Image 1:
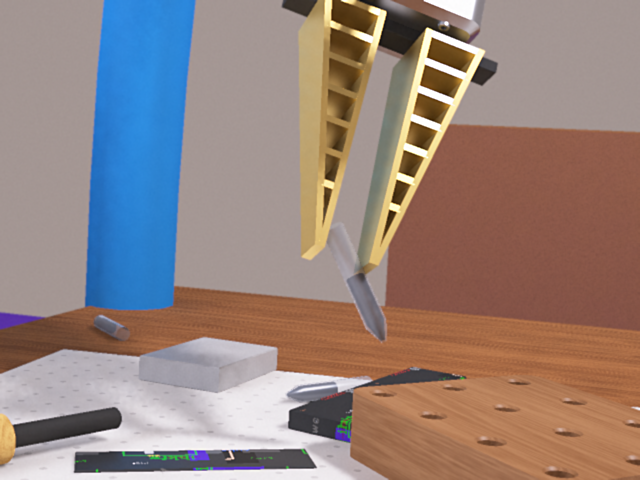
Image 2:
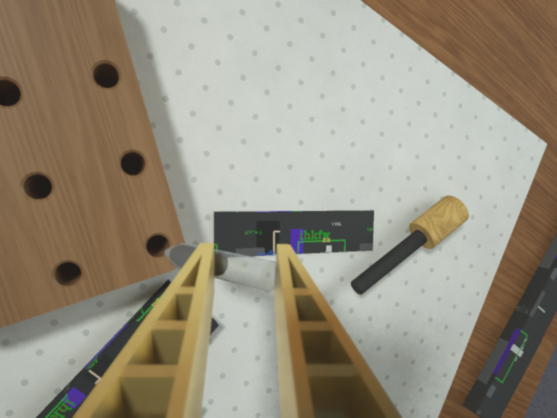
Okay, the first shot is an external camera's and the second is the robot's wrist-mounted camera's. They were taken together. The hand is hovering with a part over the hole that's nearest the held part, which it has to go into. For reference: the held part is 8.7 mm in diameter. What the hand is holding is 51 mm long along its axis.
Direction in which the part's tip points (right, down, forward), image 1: [0.41, 0.90, 0.17]
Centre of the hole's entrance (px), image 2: (158, 246)

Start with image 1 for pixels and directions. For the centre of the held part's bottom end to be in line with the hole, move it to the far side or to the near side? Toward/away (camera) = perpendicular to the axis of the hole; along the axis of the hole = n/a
Far side

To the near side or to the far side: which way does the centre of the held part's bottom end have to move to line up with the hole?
Far side
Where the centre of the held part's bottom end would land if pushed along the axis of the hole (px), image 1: (380, 394)
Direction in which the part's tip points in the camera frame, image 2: [-0.75, -0.07, 0.66]

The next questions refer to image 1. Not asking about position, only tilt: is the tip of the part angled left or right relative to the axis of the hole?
Right

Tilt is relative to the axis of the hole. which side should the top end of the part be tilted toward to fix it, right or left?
right
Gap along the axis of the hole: 21.3 mm
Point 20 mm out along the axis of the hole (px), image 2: (163, 254)
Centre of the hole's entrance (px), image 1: (383, 393)
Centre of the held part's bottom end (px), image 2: (166, 252)
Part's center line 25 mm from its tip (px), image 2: (211, 262)
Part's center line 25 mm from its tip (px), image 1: (358, 285)
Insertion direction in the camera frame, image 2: [-0.36, -0.07, 0.93]
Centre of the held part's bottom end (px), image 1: (383, 341)
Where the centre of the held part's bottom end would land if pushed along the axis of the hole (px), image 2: (161, 243)

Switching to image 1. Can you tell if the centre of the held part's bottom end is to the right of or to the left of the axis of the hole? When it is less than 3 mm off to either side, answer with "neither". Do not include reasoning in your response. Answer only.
neither

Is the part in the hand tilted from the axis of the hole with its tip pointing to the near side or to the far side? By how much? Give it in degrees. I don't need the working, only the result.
8° to the far side

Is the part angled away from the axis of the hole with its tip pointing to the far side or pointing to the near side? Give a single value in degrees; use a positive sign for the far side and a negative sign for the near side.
8

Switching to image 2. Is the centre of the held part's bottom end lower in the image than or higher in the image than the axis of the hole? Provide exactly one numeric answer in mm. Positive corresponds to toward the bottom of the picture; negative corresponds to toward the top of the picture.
-1.1

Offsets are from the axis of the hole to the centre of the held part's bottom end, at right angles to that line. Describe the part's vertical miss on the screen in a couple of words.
Too far up
